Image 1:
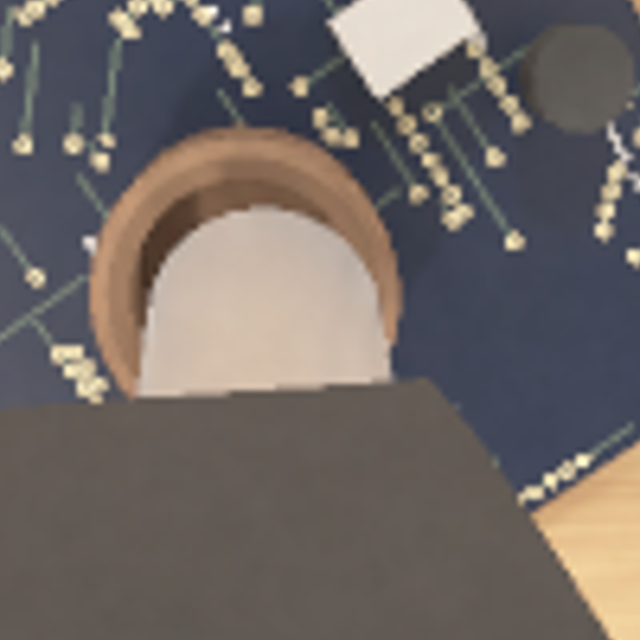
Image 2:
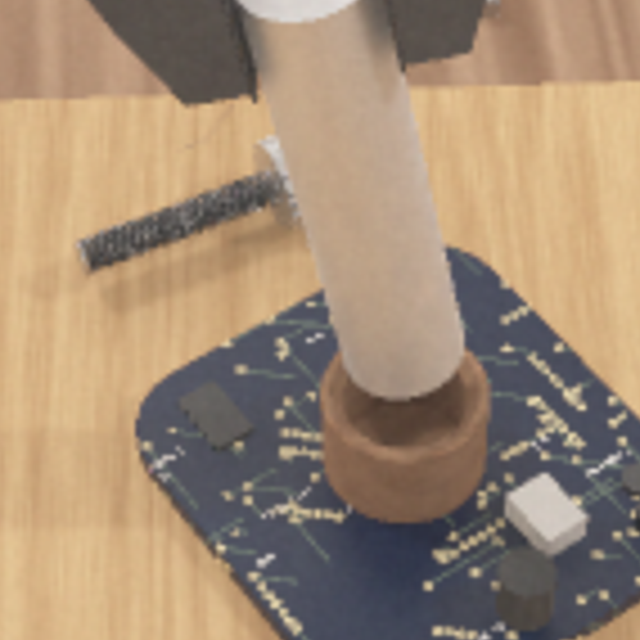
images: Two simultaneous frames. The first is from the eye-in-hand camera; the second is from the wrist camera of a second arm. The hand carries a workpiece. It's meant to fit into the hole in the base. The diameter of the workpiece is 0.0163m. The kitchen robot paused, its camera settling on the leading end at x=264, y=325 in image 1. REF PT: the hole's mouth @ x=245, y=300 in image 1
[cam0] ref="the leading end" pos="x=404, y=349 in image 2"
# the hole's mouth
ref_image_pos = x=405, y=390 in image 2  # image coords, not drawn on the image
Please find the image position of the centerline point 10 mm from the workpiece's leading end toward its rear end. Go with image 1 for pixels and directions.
x=265, y=373
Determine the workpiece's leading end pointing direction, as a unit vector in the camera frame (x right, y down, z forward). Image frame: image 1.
[-0.06, -0.51, 0.86]
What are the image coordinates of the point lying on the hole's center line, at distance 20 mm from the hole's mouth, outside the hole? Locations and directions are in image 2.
x=406, y=298
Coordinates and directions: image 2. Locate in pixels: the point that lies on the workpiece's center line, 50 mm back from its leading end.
x=335, y=88
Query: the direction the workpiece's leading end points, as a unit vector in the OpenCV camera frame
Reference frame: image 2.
[0.16, 0.56, 0.81]
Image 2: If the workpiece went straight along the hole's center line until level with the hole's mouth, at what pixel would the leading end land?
x=403, y=399
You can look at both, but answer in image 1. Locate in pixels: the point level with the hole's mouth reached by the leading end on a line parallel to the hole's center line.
x=265, y=303
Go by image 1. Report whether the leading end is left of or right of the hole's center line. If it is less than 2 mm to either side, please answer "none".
none
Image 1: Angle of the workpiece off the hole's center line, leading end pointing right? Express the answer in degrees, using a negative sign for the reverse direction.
0
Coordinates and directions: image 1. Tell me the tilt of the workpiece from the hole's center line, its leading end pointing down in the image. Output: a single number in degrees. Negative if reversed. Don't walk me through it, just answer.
-10
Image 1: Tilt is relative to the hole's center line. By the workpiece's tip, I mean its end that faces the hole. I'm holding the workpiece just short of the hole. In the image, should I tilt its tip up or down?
Down
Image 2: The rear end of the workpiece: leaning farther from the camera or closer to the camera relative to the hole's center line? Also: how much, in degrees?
closer, 1°
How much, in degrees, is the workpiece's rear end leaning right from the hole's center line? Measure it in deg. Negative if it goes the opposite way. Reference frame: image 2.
-10
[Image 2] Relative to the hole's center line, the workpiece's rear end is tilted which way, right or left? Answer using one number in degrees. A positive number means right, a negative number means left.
-10
